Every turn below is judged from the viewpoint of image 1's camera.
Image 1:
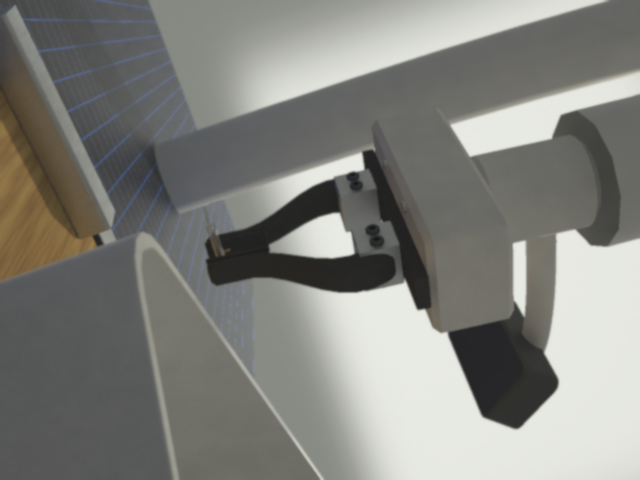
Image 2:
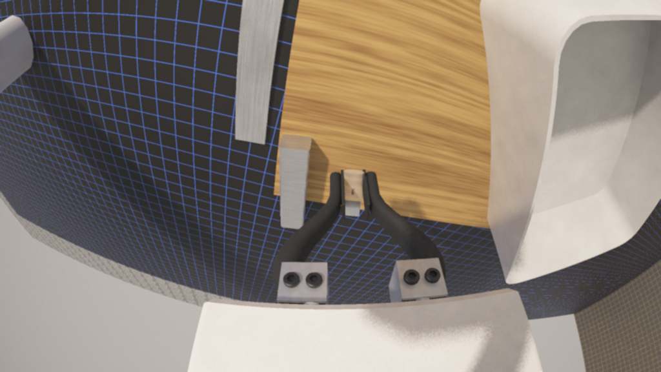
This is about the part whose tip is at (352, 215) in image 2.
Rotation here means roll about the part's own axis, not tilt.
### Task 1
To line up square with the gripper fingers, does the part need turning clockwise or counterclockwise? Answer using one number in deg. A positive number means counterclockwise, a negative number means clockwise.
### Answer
-8
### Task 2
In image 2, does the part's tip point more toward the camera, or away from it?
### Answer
Away
